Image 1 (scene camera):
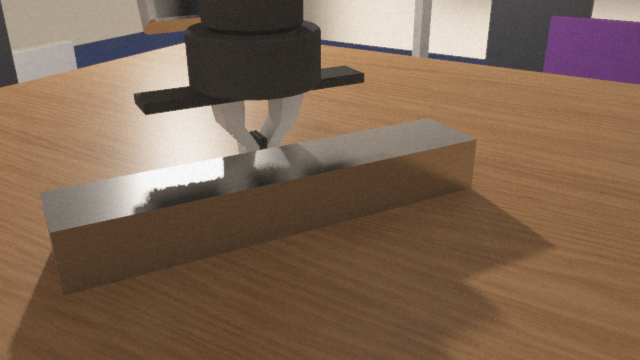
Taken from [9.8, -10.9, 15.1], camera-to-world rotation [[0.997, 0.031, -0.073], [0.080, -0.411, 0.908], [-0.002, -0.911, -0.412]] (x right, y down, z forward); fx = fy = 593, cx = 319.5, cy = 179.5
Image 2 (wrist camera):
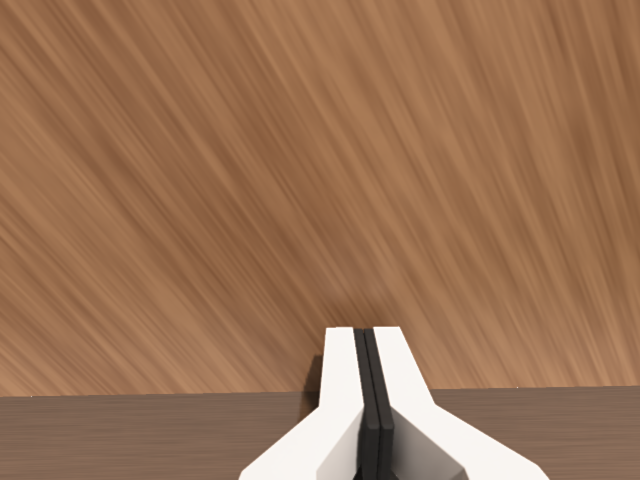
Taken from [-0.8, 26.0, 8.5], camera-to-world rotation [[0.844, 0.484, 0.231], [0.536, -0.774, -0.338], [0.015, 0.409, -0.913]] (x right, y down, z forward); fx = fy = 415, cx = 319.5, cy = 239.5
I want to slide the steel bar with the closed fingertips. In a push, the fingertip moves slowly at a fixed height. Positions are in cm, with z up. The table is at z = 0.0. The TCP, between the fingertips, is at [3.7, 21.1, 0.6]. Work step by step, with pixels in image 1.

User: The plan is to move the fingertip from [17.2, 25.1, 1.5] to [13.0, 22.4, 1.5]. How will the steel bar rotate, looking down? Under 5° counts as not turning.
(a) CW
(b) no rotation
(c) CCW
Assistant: Center of mass: [281, 189]
Path: [480, 146] to [416, 160]
The line of the push goes through the center of mass.
That leaves almost no lever to turn it.
Answer: b
